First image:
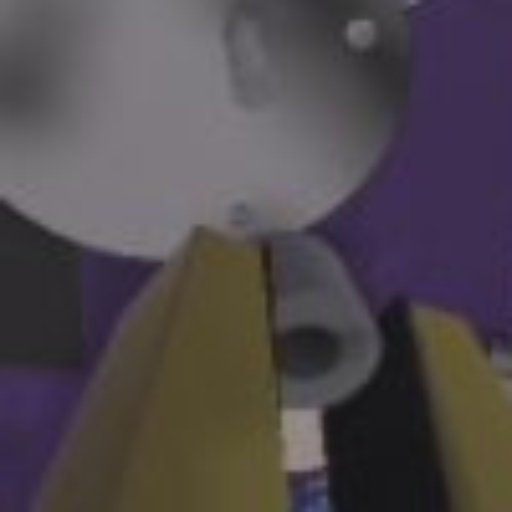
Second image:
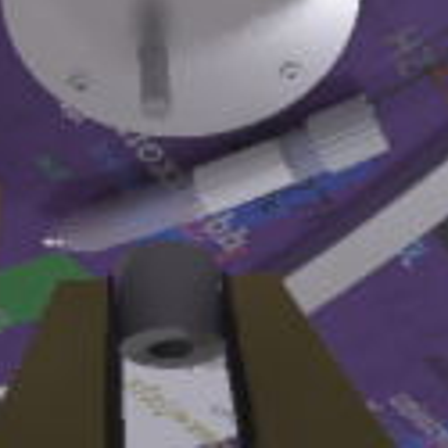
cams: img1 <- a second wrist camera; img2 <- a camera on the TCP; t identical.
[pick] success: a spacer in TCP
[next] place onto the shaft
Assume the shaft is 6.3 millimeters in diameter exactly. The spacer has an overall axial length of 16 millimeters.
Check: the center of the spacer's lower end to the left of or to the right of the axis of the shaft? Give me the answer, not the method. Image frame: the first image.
left

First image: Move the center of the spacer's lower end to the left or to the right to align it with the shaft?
right

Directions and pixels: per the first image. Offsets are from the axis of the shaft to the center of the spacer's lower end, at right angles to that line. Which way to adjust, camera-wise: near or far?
Near.

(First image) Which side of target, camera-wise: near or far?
Far.

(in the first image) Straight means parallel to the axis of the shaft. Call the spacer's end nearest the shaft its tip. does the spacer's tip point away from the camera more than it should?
yes

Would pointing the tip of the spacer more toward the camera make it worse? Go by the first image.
No
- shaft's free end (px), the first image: [254, 92]
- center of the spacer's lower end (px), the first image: [275, 284]
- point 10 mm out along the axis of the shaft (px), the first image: [261, 124]
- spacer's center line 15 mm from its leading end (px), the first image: [303, 347]
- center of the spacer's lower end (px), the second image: [166, 263]
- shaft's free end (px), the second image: [156, 109]
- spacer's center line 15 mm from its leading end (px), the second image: [172, 342]
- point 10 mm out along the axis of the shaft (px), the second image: [158, 141]
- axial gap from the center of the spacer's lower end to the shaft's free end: 45.0 mm
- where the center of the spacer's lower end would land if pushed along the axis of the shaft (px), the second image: [155, 96]
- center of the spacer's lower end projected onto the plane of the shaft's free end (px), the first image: [243, 109]

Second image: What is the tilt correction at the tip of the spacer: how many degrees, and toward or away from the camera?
9° away from the camera

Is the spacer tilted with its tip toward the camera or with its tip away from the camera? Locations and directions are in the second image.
It's tilted 9° with its tip toward the camera.
